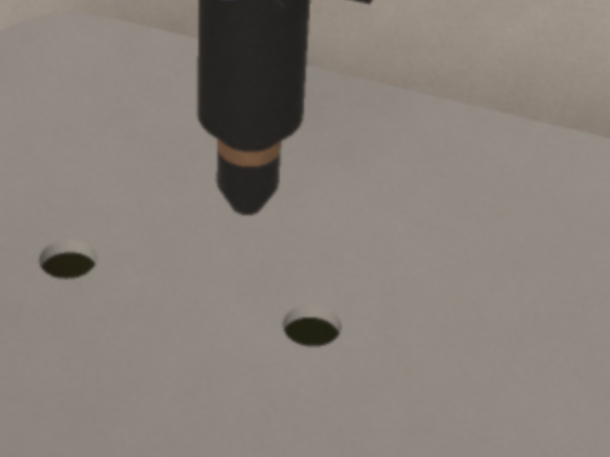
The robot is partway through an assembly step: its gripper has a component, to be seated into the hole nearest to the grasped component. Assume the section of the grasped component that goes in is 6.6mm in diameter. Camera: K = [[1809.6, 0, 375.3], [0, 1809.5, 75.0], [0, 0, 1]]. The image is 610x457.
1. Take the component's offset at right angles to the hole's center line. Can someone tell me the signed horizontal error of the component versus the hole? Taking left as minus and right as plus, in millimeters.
-8.0 mm

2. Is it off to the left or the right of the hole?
left

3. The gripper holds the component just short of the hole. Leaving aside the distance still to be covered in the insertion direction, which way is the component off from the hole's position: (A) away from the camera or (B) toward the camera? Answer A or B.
B
